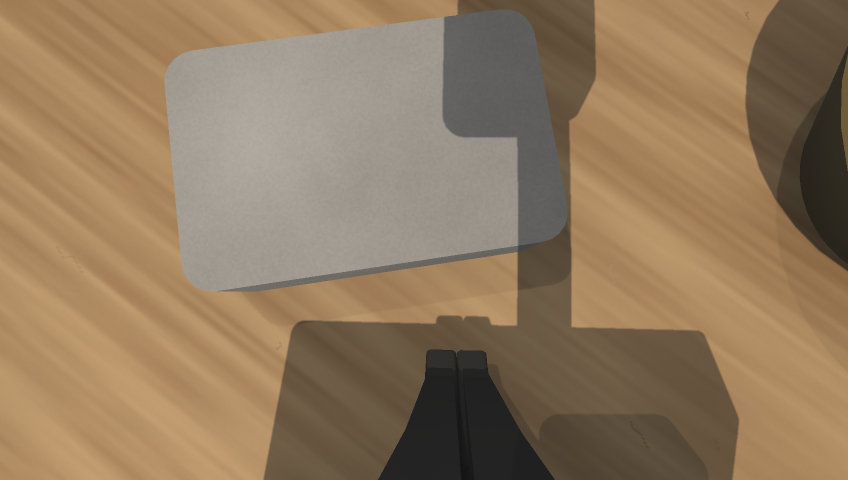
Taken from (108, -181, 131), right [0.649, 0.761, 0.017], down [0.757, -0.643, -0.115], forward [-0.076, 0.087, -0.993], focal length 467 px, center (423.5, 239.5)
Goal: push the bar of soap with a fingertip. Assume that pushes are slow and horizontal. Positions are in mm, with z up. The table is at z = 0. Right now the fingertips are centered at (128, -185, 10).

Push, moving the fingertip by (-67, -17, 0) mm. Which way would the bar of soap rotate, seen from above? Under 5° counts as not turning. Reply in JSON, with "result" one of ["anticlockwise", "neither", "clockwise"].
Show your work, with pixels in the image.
The push goes from (454, 365) to (238, 211).
In the image, it goes mostly left.
The center of mass is at (369, 160).
The push's line passes below the center of mass.
Pushing left, below the center of mass, turns it clockwise.
Answer: {"result": "clockwise"}

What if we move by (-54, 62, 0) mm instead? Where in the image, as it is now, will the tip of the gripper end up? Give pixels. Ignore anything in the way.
(496, 61)

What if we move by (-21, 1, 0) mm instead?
(403, 300)
